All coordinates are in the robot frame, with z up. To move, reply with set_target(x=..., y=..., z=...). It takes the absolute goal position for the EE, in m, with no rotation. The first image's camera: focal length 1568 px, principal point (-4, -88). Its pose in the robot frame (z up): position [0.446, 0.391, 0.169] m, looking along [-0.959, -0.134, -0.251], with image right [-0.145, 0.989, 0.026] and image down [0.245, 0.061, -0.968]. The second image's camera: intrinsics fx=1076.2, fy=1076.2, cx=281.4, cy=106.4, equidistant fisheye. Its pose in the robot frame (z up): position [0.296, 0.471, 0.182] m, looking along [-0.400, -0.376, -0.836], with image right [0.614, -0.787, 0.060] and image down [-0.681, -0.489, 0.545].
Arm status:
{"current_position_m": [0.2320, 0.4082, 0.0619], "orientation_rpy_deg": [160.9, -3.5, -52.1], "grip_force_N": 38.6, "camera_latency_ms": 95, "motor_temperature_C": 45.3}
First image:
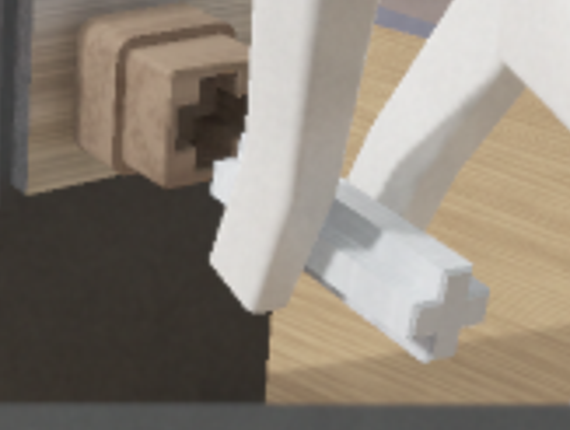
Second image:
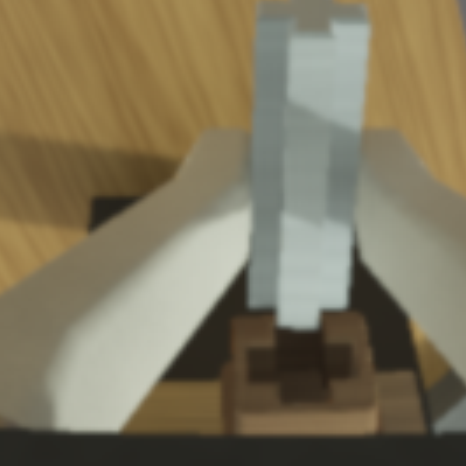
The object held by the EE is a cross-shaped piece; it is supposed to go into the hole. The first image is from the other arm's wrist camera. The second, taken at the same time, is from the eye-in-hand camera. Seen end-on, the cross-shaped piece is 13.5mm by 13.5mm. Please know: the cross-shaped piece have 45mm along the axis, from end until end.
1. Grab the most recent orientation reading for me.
[160.9, -3.5, -52.1]
